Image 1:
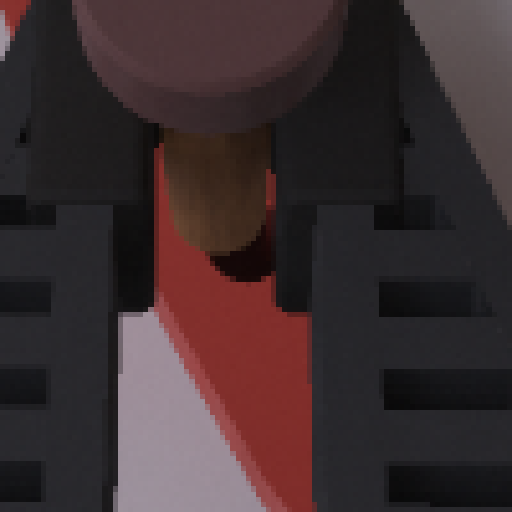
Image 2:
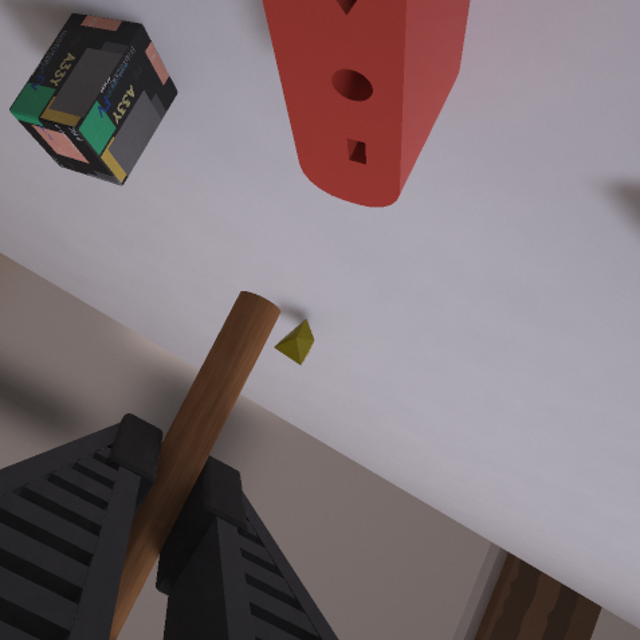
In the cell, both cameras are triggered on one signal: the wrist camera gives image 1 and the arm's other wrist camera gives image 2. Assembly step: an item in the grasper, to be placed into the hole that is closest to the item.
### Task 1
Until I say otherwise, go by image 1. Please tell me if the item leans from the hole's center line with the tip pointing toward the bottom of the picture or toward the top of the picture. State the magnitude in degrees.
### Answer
0°

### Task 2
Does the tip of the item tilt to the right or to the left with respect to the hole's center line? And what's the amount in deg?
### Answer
0°

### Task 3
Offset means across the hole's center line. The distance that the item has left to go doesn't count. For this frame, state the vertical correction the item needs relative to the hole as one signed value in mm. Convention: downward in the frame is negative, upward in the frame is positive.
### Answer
+4.4 mm
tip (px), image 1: (218, 205)
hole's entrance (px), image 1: (246, 240)
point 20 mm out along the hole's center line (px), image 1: (249, 203)
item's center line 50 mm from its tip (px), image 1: (212, 33)
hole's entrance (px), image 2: (351, 85)
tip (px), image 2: (260, 302)
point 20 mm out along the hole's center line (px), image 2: (303, 177)
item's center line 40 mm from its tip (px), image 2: (139, 539)
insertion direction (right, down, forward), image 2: [0.46, -0.87, 0.19]
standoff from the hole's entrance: 44.1 mm
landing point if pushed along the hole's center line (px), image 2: (375, 80)
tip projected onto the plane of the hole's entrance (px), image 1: (217, 287)
